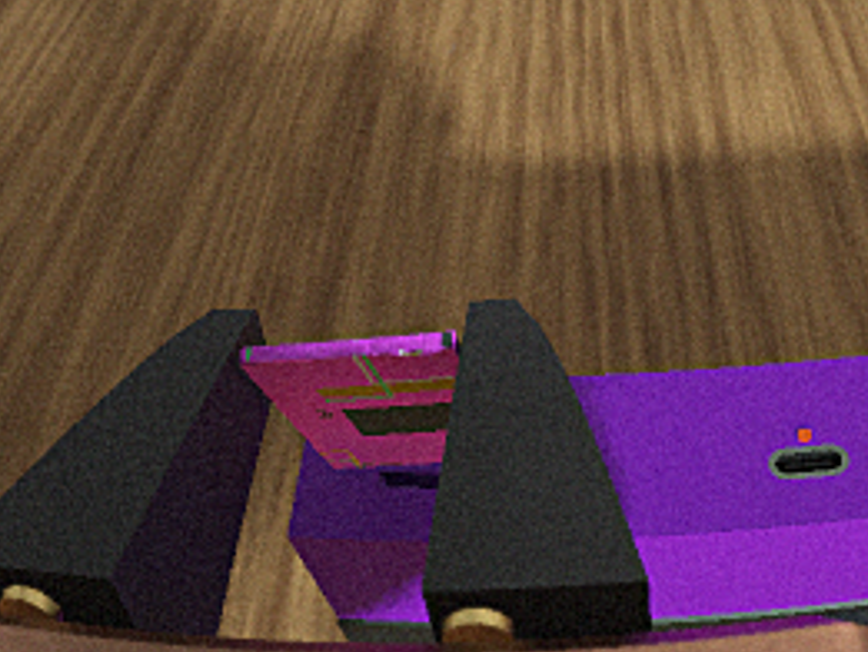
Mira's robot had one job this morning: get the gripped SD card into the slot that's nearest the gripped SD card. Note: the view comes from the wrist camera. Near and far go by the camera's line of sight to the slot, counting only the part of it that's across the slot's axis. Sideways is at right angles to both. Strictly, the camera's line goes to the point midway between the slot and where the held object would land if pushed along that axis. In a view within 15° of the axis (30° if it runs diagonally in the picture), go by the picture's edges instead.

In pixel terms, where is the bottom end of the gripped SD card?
(421,457)
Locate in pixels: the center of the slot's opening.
(468,479)
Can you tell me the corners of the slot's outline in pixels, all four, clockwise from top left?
(381,471), (558,470), (558,485), (378,486)
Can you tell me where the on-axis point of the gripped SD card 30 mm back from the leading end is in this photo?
(349,356)
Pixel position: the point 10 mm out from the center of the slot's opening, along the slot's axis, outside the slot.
(455,439)
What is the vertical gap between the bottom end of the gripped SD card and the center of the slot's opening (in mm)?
6 mm
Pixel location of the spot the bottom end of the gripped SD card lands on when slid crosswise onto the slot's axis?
(460,456)
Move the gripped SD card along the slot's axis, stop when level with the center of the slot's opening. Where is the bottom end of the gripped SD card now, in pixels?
(429,480)
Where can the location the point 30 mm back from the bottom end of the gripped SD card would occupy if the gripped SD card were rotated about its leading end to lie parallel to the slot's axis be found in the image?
(371,310)
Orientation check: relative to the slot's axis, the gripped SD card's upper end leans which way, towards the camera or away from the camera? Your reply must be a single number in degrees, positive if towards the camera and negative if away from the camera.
+10
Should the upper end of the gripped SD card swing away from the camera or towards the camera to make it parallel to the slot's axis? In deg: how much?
away, 10°
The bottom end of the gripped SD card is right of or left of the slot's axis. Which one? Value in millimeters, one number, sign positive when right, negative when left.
-5
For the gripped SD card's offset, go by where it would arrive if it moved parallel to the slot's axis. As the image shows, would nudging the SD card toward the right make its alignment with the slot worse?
No
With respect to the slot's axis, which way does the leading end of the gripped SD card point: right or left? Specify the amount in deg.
right, 7°
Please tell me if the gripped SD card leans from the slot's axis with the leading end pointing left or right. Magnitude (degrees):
right, 7°
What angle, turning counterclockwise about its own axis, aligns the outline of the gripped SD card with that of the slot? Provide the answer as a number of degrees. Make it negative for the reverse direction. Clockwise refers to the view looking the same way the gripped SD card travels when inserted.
-2
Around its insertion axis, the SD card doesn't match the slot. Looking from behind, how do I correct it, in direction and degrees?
Clockwise by 2°
